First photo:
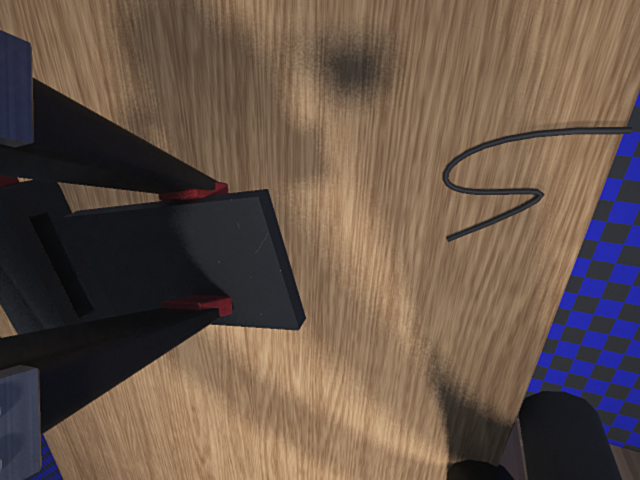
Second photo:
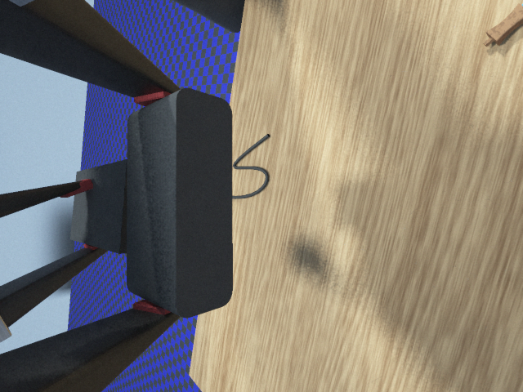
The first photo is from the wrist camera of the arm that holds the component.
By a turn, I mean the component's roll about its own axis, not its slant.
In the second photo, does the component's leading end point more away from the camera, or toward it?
toward
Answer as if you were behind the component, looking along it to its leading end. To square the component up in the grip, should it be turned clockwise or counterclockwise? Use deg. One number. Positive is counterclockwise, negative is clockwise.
-27
